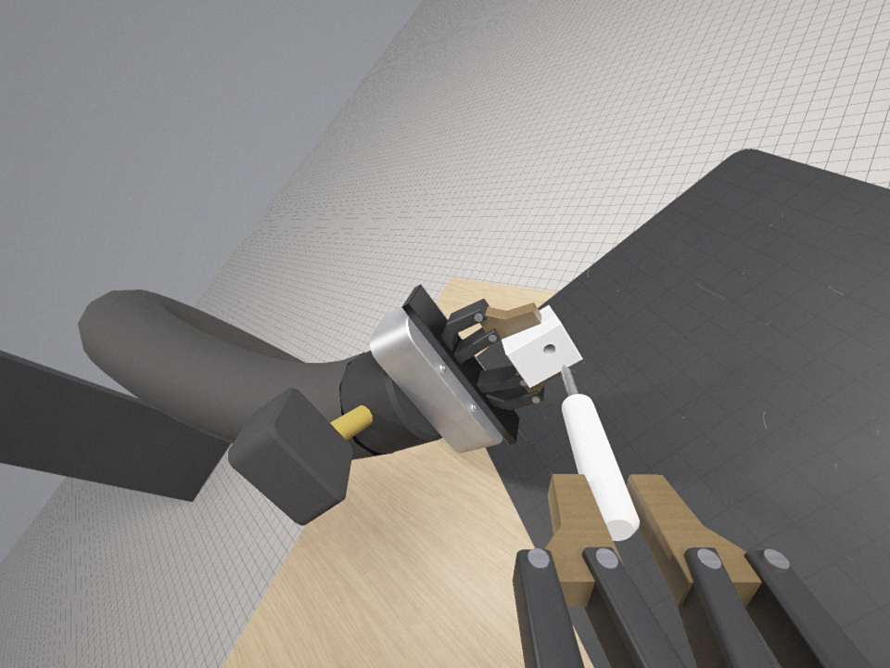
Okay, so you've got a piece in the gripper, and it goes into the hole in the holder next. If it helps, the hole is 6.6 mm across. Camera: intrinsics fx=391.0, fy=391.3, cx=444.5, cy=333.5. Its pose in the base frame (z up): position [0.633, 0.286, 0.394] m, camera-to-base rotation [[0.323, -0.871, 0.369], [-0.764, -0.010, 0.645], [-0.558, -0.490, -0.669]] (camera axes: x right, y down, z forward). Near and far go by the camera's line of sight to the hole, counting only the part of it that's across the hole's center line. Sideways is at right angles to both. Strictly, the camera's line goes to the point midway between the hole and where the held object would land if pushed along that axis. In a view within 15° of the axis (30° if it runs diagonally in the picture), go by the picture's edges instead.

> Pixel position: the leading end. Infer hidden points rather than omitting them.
(563, 364)
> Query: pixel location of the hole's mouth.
(549, 349)
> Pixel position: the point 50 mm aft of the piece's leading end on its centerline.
(586, 433)
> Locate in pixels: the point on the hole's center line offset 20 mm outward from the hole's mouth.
(560, 369)
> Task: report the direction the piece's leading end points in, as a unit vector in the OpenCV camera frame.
[0.11, -0.42, 0.90]
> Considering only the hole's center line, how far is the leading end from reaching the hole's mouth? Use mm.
23.8 mm
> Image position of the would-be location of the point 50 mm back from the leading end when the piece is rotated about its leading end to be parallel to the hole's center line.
(603, 435)
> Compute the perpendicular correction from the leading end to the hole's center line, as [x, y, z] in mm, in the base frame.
[-2.9, 1.2, -3.4]
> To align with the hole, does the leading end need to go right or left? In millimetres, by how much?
Left, 2.3 mm
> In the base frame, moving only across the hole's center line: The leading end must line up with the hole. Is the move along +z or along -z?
-z
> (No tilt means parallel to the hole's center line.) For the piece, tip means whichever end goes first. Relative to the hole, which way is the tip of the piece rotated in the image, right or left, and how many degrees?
Right, 6 degrees
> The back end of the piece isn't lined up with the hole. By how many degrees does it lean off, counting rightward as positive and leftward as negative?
-6°
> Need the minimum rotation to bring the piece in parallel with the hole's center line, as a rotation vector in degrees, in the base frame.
[5, -2, 5]
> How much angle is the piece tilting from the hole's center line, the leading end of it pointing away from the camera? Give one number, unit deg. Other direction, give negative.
4
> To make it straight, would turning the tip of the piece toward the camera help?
Yes
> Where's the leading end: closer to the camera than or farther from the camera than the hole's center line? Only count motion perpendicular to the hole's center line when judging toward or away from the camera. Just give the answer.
Closer
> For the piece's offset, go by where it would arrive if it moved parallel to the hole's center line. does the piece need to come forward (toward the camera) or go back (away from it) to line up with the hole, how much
back, 3.9 mm
